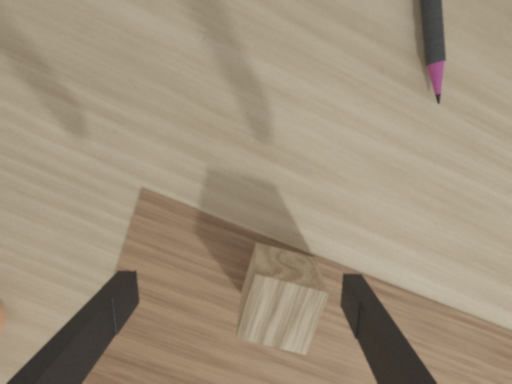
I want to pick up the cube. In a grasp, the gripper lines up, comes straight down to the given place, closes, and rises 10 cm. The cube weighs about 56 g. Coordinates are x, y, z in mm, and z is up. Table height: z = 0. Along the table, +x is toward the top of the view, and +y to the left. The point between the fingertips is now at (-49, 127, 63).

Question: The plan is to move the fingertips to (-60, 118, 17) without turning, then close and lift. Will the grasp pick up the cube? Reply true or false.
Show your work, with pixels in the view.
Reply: Open fingertips: (182, 263) and (334, 265)
Their height above the table: 17 mm
Way in: clear.
The fingers overlap it by 28 mm from their tips.
Width at the pads: 44 mm
Once gripped, the pads press on it head-on.
Weight: about 56 g
Center of mass: (278, 293), 19 mm horizontally from the middle of where it's gripped
The pads can hold that.
Answer: true

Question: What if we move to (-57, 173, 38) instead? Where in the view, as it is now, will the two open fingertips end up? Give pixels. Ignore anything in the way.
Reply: (81, 274) and (252, 276)

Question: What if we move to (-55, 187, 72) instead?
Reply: (8, 306) and (221, 309)
